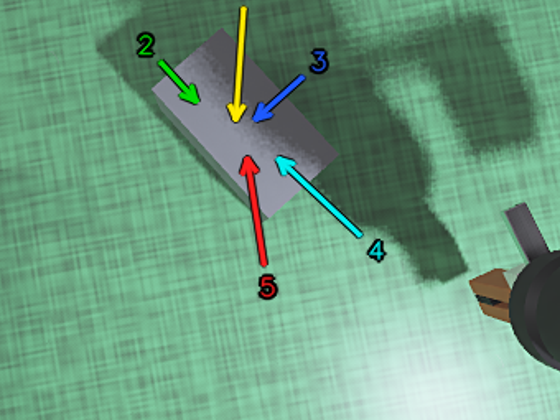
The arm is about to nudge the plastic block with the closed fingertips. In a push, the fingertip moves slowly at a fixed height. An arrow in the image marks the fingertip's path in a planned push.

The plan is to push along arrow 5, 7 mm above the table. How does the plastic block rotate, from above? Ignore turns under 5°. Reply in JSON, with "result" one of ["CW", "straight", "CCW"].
{"result": "CCW"}
